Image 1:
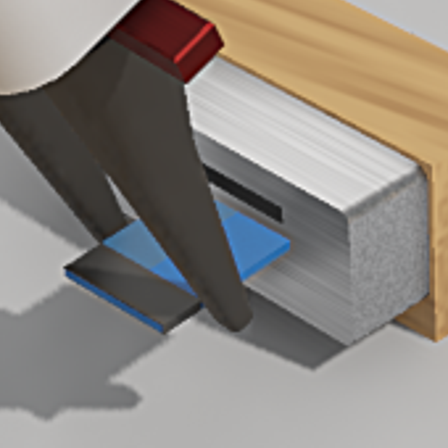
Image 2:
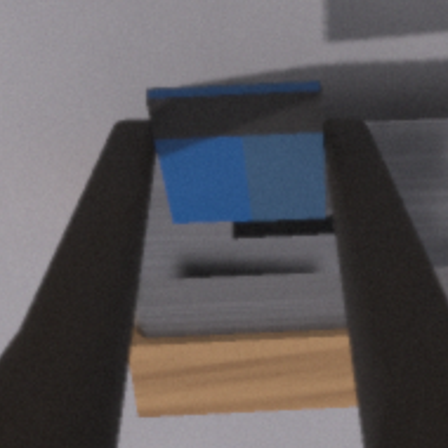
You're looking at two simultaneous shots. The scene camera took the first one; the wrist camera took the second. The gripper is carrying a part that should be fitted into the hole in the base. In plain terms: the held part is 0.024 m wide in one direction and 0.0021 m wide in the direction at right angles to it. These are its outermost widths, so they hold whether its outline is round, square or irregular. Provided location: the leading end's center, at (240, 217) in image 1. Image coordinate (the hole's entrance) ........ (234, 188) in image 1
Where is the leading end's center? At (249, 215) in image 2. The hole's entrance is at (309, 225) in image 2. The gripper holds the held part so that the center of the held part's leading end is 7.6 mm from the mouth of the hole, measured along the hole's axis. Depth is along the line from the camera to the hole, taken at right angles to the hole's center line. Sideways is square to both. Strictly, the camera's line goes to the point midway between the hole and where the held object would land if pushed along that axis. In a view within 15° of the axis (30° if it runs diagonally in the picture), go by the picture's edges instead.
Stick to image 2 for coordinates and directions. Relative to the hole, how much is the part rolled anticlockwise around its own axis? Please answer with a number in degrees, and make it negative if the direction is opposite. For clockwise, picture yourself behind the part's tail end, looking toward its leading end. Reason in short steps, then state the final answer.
Across its leading end, its midline runs from (173, 218) to (325, 212)
Matched to the hole, that would run from (173, 222) to (325, 209)
So it's rolled about 3° clockwise
Answer: -3
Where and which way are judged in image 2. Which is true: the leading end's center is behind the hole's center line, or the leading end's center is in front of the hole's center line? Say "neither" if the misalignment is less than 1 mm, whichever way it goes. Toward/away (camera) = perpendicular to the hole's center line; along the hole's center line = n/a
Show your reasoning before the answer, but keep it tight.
Image 2: leading end at (249, 215), hole at (309, 225)
Image 1: leading end at (240, 217), hole at (234, 188)
Let g be the gap along the axis, d the offset away from image 2's camera, and s the offset to the right in image 2
s ≈ -9.8 mm
In image 2 it looks 0.5 mm out along the axis: 0.52 g + 0.85 d + 0.04 s = 0.5
In image 1 it looks 1.4 mm out along the axis: 0.84 g + 0.41 d + 0.36 s = 1.4
Solving: g = 7.6 mm, d = -3.6 mm
Answer: in front
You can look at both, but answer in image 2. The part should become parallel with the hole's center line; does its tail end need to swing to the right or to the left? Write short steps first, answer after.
Leading end at (249, 215)
30 mm back along its center line: (234, 98)
If it were straight, that would be at (250, 97)
The difference has a component of 16.0 px to the left
At about 7.25 px/mm, that's 16.0 / 7.25 = 2.2 mm
Its tail end leans asin(2.2 / 30) = 4° that way, so its leading end points to the right
Answer: right
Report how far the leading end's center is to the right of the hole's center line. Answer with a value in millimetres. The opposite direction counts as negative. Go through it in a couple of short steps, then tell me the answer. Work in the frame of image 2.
Leading end at (249, 215), hole at (309, 225)
Gap along the axis ≈ 7.6 mm
Pushed straight in, it lands at (248, 241)
Its miss has a component of 60.0 px to the left
Scale that way ≈ 6.12 px/mm
Offset = 60.0 / 6.12 = 9.8 mm
Answer: -9.8
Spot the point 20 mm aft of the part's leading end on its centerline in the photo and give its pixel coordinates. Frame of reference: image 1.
(161, 268)
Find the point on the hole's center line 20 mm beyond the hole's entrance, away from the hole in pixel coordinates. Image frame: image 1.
(150, 235)
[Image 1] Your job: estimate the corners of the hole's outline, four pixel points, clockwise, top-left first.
(186, 153), (282, 207), (282, 224), (187, 169)
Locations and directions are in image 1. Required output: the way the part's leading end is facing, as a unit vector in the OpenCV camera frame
[0.67, -0.37, 0.65]
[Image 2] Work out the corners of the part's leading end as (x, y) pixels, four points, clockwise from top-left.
(173, 212), (325, 206), (325, 218), (173, 224)
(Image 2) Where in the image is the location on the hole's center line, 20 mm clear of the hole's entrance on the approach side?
(315, 154)
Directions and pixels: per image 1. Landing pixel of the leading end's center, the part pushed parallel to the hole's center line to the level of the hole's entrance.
(271, 199)
